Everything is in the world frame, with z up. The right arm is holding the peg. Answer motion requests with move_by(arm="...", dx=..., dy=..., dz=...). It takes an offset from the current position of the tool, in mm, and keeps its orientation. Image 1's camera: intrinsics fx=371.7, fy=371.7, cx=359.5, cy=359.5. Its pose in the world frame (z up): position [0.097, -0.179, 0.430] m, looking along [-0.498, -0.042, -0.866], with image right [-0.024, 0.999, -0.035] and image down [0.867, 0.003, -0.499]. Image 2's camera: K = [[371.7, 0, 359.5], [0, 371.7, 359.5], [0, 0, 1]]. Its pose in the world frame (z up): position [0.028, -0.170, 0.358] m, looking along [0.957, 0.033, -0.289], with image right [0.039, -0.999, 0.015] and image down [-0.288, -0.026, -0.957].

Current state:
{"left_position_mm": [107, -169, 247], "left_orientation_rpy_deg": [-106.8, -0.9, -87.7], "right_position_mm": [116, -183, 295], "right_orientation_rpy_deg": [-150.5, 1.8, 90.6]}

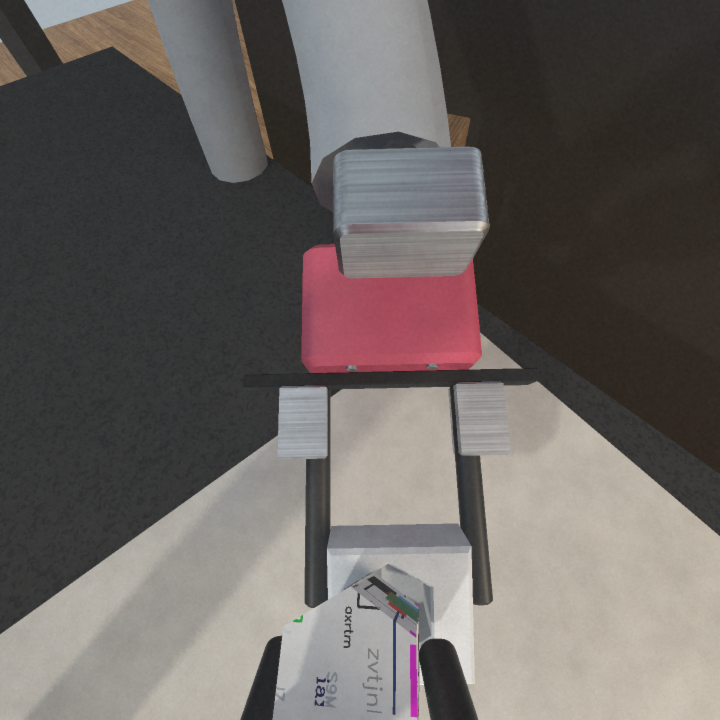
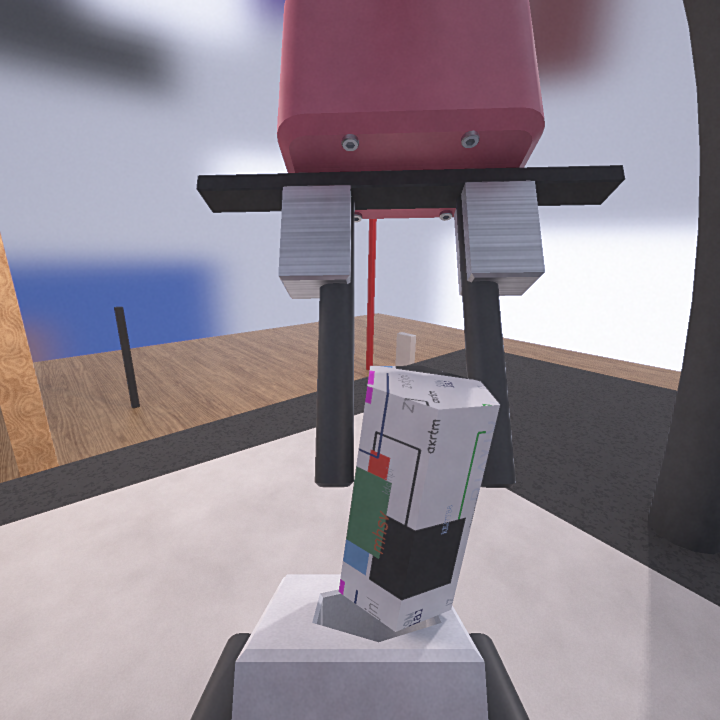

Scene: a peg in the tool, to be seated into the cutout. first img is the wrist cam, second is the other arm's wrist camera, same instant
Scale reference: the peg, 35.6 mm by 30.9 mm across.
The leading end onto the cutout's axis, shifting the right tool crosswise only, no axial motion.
move_by(arm="right", dx=-1, dy=6, dz=0)
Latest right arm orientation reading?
[-150.5, 1.8, 90.6]
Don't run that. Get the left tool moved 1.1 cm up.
move_by(arm="left", dx=0, dy=0, dz=11)
